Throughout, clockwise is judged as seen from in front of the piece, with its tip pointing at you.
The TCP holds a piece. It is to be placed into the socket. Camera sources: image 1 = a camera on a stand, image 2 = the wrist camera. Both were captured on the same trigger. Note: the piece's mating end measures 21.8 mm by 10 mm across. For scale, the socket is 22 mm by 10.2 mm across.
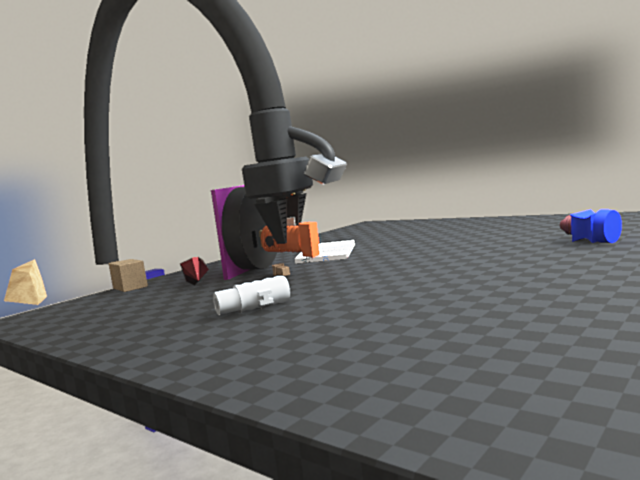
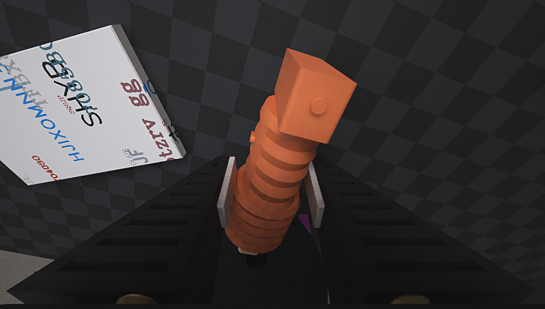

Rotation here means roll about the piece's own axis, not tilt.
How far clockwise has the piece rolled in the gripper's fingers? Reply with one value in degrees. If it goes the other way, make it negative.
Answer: 0
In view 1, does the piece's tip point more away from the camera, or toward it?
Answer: Away
